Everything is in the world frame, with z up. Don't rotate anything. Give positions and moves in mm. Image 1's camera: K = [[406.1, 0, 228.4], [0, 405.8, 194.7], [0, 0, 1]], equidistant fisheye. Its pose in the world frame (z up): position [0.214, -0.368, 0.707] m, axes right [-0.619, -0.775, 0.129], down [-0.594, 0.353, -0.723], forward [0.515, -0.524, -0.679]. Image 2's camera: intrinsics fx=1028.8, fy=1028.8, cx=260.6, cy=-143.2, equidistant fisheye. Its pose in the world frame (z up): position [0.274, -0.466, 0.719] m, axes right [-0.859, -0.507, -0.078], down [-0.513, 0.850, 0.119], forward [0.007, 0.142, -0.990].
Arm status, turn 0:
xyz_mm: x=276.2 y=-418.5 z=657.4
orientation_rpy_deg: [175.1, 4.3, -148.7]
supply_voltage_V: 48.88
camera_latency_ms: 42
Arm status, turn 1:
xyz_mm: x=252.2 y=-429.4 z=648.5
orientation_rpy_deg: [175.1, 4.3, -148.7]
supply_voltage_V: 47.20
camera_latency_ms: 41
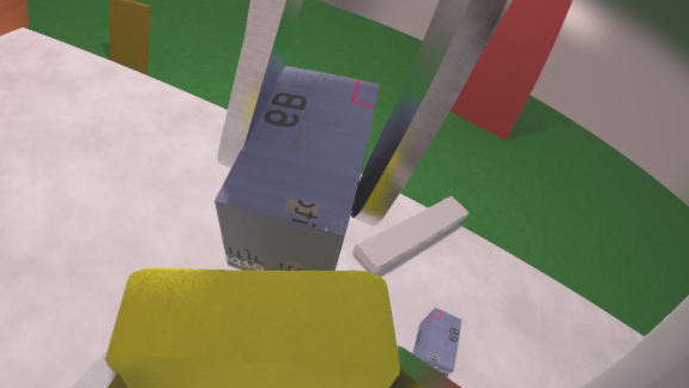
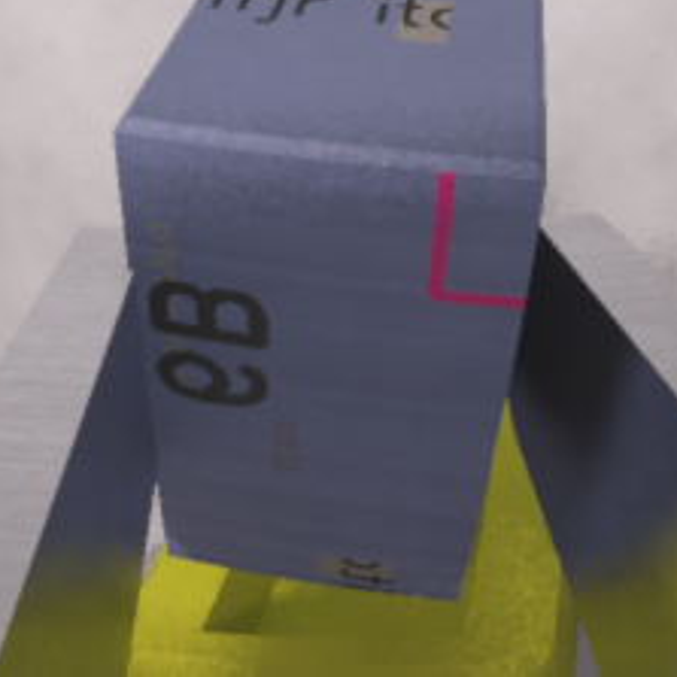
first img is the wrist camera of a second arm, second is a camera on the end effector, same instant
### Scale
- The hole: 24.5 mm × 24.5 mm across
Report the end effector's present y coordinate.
-429.4
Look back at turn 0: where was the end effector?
x=276.2 y=-418.5 z=657.4
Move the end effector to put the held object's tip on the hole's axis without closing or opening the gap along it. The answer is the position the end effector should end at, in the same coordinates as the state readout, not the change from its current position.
x=253.1 y=-428.5 z=644.9
